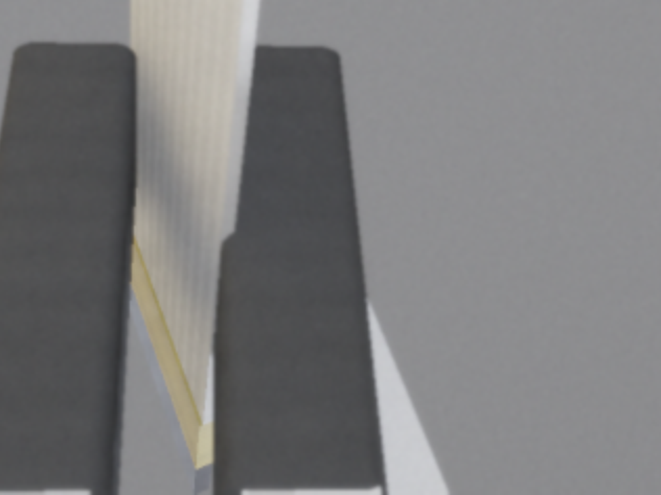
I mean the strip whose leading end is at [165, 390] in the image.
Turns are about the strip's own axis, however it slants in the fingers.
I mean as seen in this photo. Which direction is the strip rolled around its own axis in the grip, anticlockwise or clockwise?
Anticlockwise
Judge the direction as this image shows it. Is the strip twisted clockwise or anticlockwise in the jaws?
Anticlockwise
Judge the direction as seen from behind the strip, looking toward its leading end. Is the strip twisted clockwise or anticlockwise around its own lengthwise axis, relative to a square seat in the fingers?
Anticlockwise
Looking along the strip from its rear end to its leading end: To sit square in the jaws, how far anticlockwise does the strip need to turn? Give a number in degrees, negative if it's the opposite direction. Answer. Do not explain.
-22
